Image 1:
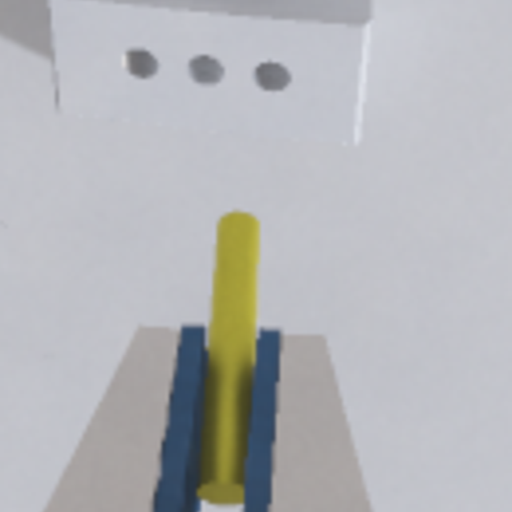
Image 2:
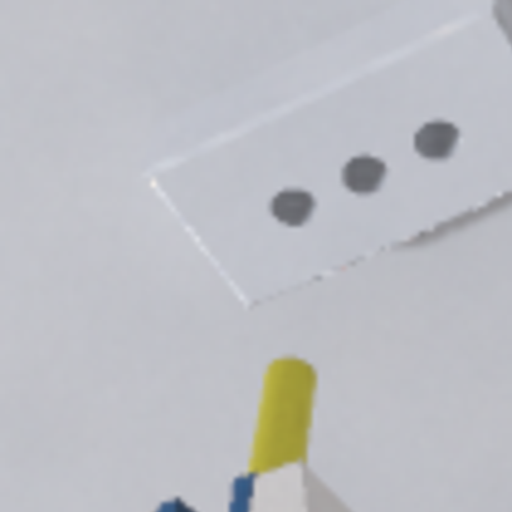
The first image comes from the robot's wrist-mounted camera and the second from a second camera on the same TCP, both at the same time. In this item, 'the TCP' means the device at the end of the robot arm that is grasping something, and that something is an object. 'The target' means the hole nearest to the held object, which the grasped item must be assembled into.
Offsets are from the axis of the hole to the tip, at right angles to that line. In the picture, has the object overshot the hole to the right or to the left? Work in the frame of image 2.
It has overshot to the right.

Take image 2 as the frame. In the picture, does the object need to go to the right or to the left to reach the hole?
It needs to go to the left.
